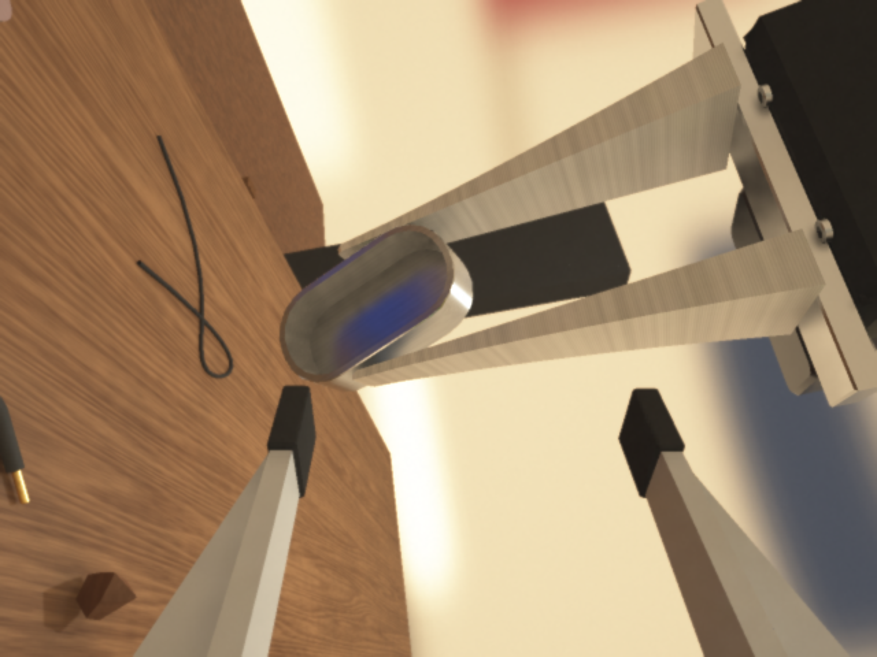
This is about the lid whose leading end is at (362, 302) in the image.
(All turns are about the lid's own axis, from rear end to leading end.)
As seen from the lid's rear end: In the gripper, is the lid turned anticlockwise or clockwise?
Clockwise
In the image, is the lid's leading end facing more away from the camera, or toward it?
Toward
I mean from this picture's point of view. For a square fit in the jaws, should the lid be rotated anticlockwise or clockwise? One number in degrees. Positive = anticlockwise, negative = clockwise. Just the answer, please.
-18
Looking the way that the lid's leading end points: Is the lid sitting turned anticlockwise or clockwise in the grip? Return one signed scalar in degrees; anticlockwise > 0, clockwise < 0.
-18
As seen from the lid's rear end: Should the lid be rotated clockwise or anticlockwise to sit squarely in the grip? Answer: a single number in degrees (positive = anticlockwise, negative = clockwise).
18
